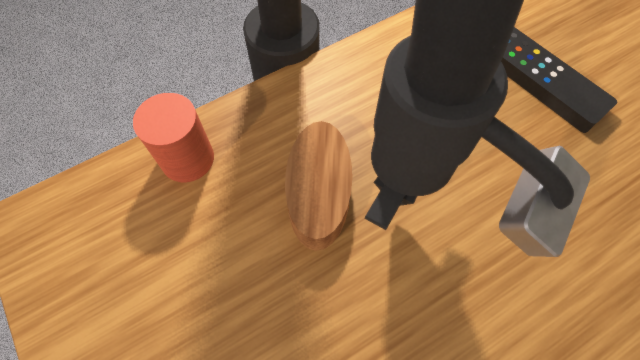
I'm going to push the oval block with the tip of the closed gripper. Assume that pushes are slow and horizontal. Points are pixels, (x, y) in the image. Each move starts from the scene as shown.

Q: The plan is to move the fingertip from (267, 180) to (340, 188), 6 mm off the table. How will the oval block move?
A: It slides, and turns clockwise by about 35° (seen from above).

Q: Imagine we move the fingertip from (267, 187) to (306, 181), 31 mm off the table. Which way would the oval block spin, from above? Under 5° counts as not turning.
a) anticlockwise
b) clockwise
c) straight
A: c

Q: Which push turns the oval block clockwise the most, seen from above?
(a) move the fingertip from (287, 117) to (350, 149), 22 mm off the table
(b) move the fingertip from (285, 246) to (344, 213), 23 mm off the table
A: (a)

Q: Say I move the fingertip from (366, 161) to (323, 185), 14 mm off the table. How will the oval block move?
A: It slides along with almost no turn.

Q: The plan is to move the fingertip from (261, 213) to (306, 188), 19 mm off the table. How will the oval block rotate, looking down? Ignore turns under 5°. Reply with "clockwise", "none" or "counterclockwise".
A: none
